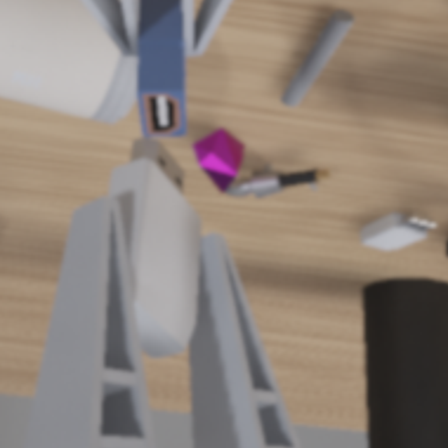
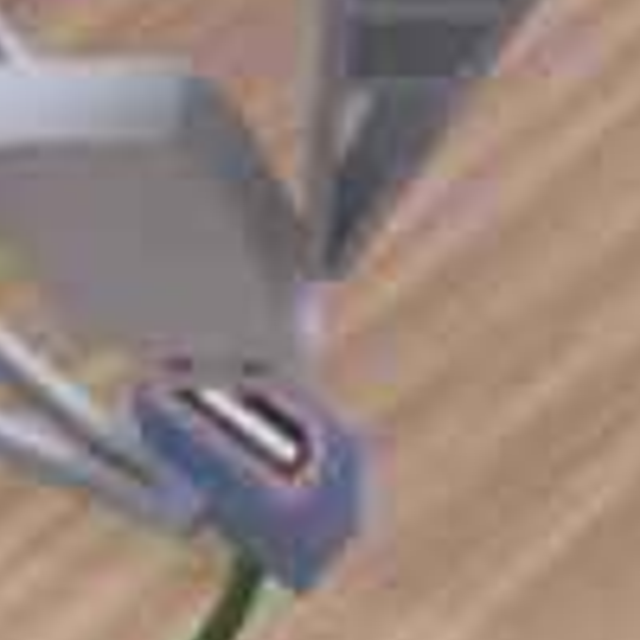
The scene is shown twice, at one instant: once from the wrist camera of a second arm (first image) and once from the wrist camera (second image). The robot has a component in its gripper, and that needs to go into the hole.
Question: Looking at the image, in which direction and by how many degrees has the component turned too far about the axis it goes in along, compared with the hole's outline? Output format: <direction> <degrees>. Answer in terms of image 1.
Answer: counterclockwise 29
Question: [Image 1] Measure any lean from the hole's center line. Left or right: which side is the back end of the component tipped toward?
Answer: Left
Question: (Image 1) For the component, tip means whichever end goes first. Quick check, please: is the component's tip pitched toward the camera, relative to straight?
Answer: No
